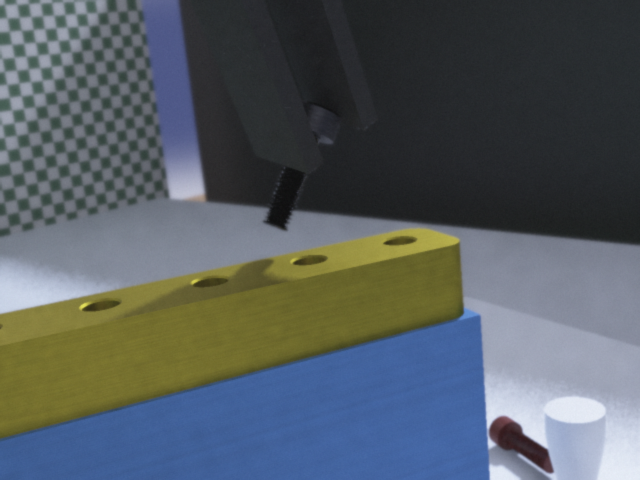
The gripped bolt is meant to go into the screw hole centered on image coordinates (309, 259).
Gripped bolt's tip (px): (274, 227)
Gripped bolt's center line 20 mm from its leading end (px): (298, 161)
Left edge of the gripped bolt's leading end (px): (262, 222)
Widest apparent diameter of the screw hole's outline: 34 px
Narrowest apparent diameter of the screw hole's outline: 9 px
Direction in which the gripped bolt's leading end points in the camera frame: [-0.34, 0.94, -0.05]
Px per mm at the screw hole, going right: 3.6
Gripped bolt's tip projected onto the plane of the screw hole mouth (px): (278, 254)
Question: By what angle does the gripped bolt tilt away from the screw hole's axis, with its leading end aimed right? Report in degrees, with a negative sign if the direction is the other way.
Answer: -26
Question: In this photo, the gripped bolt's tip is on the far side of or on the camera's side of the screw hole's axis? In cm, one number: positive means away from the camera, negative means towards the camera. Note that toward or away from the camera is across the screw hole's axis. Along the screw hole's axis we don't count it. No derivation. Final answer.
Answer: 0.98
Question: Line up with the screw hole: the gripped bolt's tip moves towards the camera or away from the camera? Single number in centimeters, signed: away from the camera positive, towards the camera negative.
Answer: -0.98
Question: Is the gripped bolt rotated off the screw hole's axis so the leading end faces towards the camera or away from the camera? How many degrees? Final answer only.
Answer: 16 degrees towards
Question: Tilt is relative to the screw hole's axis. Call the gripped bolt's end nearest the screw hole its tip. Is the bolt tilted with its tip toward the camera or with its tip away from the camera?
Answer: It's tilted 16° with its tip toward the camera.
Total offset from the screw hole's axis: 1.30 cm
